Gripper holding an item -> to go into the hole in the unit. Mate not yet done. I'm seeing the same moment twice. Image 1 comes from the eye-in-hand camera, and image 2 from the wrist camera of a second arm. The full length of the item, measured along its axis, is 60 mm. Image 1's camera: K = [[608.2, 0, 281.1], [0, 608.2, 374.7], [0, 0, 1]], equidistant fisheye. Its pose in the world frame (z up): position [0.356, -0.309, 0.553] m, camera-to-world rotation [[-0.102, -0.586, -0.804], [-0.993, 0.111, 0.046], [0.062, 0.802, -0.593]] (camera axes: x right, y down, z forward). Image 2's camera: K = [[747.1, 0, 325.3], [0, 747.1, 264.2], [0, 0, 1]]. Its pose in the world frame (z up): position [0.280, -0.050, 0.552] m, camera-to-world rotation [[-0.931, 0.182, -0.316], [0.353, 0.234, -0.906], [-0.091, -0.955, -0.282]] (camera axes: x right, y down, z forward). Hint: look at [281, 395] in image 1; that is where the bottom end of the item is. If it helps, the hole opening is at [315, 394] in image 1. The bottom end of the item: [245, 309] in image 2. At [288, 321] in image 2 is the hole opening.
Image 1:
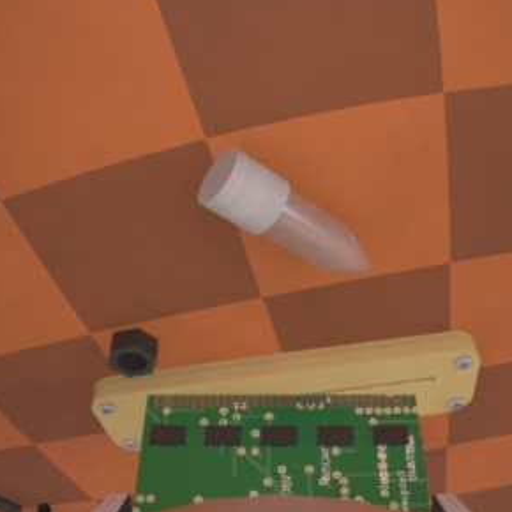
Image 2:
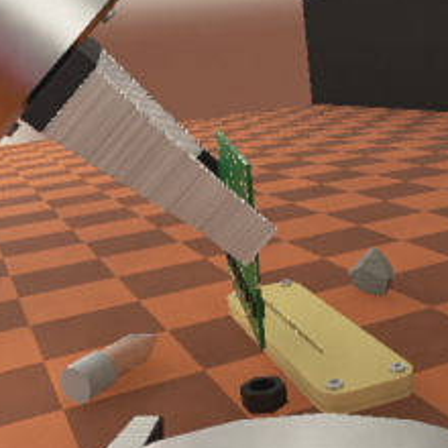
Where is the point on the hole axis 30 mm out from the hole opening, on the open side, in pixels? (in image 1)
[325, 485]
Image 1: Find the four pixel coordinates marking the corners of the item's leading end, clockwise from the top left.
[152, 394], [410, 393], [408, 397], [154, 397]
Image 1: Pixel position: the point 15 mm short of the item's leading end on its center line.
[281, 446]
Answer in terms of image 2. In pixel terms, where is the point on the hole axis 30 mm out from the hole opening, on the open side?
[280, 246]
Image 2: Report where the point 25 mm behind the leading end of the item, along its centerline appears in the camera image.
[239, 243]
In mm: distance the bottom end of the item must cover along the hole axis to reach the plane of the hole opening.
11.6 mm
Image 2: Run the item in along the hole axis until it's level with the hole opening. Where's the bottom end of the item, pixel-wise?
[249, 339]
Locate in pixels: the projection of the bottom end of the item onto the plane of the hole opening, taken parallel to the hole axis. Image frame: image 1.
[278, 361]
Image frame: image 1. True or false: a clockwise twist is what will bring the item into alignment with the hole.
False
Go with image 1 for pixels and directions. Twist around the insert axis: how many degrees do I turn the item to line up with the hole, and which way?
8°, counterclockwise
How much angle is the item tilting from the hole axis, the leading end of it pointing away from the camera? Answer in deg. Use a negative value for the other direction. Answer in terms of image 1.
-1
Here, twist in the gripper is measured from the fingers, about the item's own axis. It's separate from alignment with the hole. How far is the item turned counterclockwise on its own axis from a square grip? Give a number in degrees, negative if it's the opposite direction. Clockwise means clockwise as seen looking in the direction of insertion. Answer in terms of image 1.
0
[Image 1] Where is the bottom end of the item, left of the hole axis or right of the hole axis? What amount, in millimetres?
9.5 mm left
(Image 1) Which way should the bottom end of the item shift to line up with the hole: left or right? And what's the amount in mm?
9.5 mm right
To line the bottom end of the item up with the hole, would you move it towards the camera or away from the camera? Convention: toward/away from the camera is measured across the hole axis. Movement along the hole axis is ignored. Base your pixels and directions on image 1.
away
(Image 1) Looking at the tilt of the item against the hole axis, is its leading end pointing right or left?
right
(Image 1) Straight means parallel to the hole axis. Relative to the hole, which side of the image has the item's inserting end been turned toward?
Right
